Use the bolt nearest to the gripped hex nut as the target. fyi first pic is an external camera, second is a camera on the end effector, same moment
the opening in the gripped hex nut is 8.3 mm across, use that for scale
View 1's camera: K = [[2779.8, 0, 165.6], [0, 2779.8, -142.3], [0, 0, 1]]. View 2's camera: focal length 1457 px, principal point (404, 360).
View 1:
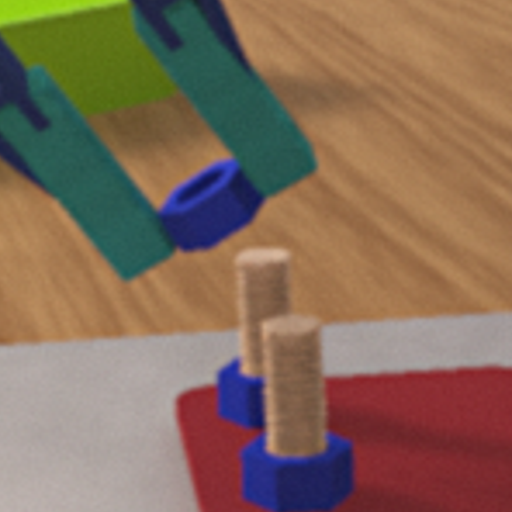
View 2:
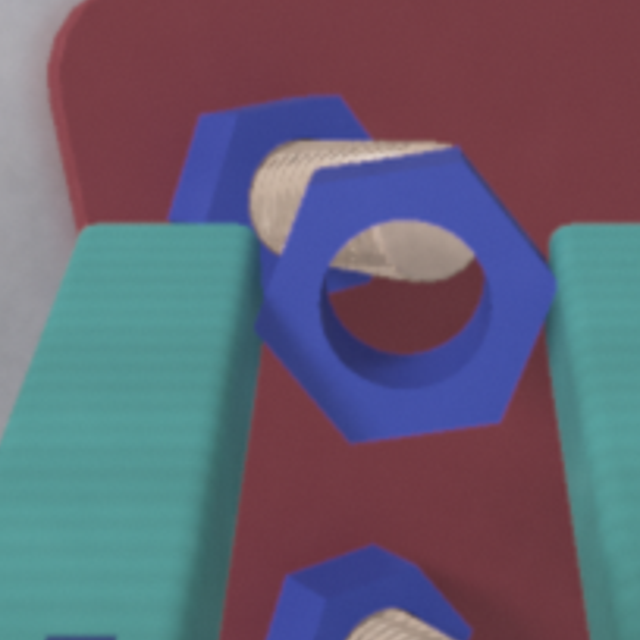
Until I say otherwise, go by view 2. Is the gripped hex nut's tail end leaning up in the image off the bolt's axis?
no
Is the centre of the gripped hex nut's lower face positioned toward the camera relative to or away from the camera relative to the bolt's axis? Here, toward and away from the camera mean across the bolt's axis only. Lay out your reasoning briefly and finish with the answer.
View 2: leading end at (405, 277), bolt at (434, 213)
View 1: leading end at (225, 225), bolt at (263, 255)
Let g be the gap along the axis, d the offset away from view 2's camera, and s the offset downward in view 2
s ≈ 3.7 mm
In view 2 it looks -1.2 mm out along the axis: 0.52 g + 0.86 d - 0.04 s = -1.2
In view 1 it looks 4.4 mm out along the axis: 0.96 g - 0.06 d - 0.26 s = 4.4
Solving: g = 5.3 mm, d = -4.4 mm
So: toward
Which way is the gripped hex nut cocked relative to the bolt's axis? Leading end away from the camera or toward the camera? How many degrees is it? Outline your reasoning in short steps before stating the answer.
Leading end at (405, 277)
10 mm back along its center line: (405, 322)
If it were straight, that would be at (512, 296)
The difference has a component of 86.7 px toward the camera
At about 18.37 px/mm, that's 86.7 / 18.37 = 4.7 mm
Its tail end leans asin(4.7 / 10) = 28° that way, so its leading end points away from the camera
So: away, 28°
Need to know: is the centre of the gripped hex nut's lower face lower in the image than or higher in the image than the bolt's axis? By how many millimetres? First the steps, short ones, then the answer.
Leading end at (405, 277), bolt at (434, 213)
Gap along the axis ≈ 5.2 mm
Pushed straight on, it lands at (358, 269)
Its miss has a component of 65.7 px down in the image
Scale that way ≈ 17.92 px/mm
Offset = 65.7 / 17.92 = 3.7 mm
So: lower, 3.7 mm
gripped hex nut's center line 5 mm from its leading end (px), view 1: (206, 196)
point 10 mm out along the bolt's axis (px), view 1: (260, 186)
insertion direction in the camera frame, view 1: [0.04, 0.99, 0.12]
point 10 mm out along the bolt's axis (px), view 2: (535, 223)
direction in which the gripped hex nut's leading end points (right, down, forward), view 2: [0.00, -0.26, 0.97]
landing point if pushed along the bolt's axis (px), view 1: (227, 261)
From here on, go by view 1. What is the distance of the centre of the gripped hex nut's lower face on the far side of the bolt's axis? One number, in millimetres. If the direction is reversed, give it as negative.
-2.5
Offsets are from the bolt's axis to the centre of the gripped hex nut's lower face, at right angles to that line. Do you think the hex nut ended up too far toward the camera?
Yes
